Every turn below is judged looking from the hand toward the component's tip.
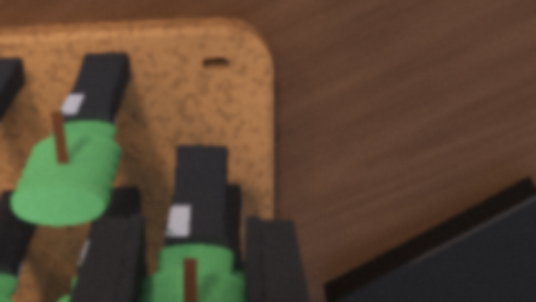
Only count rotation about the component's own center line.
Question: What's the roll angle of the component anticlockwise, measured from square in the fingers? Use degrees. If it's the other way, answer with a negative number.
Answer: 0
